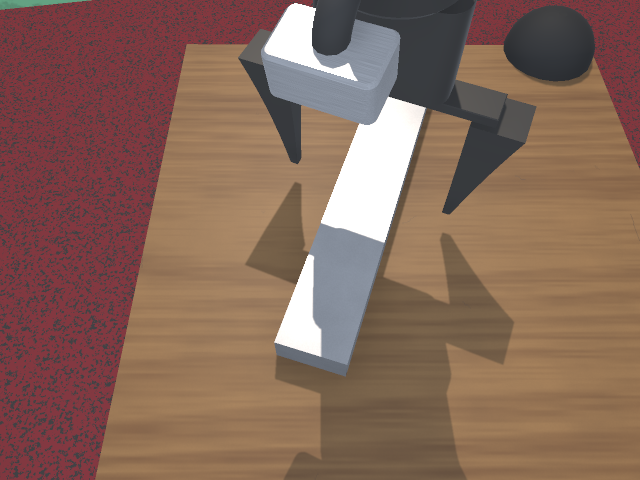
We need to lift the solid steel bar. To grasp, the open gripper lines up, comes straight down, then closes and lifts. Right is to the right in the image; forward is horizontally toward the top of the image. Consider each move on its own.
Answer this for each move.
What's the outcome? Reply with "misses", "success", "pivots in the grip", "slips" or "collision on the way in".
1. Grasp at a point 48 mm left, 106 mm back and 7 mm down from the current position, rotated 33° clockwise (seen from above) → slips
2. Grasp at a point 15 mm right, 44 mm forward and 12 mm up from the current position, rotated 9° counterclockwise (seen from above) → misses
